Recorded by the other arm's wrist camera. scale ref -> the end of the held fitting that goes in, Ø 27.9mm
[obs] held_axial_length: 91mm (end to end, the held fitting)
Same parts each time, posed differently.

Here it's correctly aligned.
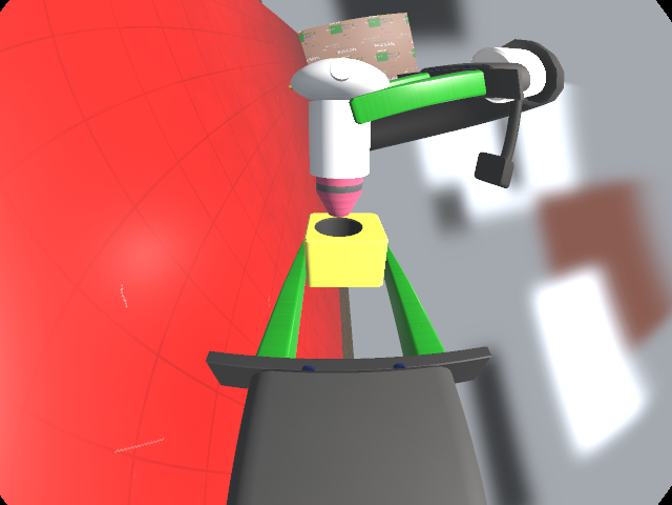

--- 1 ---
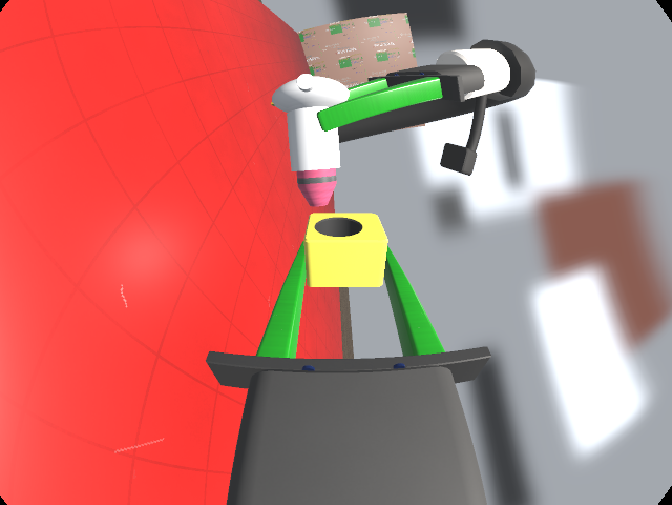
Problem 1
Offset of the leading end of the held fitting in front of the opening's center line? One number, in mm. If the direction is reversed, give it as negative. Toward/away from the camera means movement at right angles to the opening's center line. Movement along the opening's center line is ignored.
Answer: -26.9

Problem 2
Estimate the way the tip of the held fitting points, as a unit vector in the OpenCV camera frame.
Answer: [0.07, 0.93, 0.36]

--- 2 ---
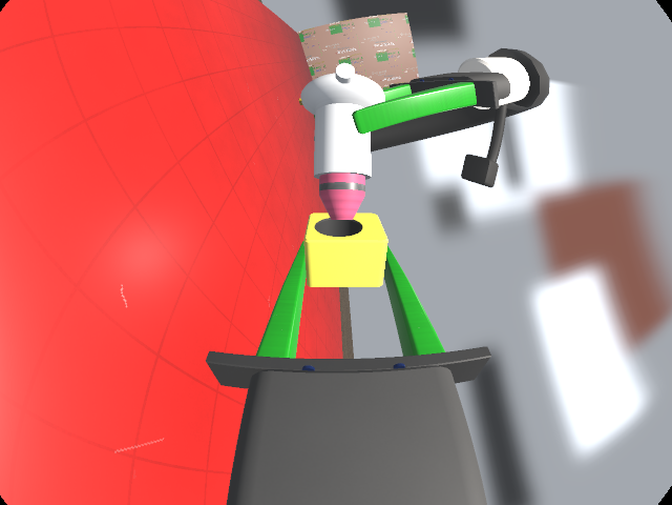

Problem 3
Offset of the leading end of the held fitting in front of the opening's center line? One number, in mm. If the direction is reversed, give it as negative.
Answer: 6.1

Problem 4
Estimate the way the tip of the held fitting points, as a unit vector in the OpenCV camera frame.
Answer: [-0.01, 0.99, 0.14]
